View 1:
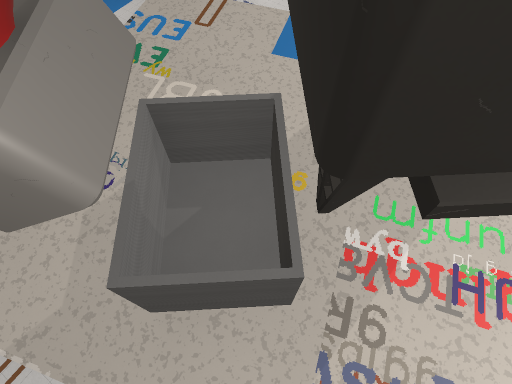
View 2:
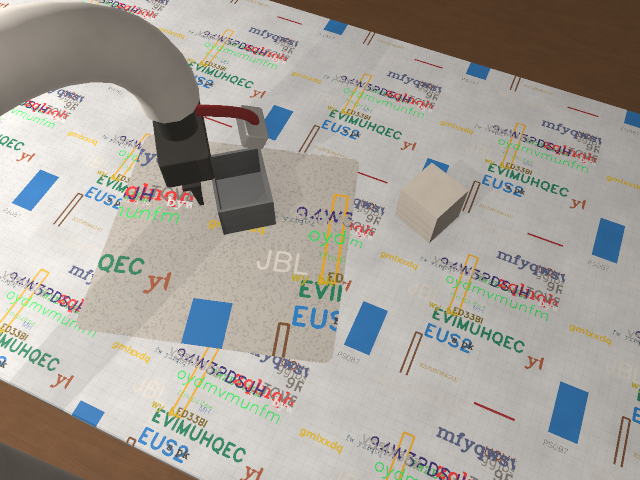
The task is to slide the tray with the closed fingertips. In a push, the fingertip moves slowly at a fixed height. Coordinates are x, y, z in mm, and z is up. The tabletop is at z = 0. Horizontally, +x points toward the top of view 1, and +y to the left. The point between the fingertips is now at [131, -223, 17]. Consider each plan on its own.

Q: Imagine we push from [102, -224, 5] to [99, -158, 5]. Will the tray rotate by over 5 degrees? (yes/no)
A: yes

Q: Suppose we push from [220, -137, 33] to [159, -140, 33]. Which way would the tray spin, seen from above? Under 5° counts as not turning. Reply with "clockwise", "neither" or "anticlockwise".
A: anticlockwise

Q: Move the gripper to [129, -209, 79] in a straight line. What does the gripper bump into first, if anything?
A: Nothing

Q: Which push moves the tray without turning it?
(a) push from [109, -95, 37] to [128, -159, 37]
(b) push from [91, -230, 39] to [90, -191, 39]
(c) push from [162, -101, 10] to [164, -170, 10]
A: (a)
